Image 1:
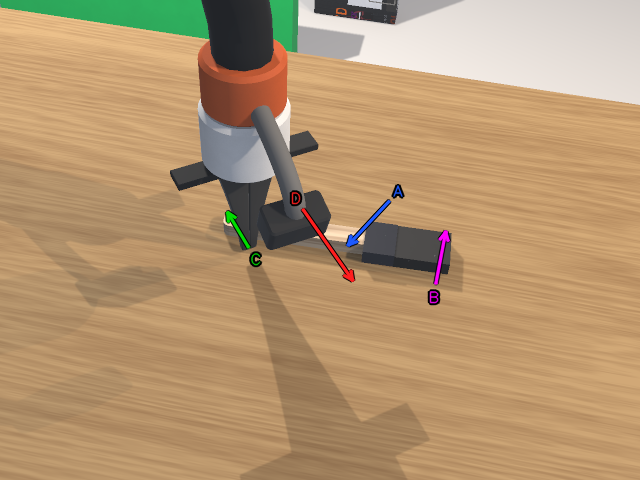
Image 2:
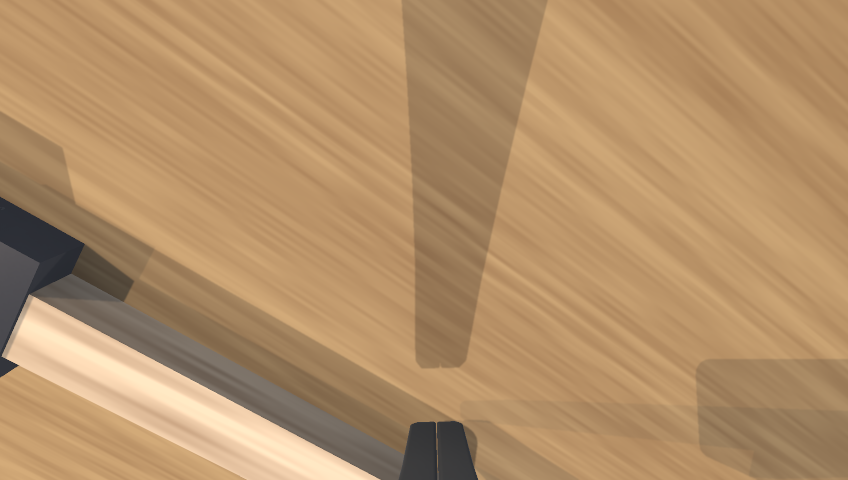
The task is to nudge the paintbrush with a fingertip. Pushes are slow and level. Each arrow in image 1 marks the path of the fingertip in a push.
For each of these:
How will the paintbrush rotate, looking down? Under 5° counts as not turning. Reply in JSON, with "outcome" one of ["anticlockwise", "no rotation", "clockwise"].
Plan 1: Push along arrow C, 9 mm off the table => {"outcome": "clockwise"}
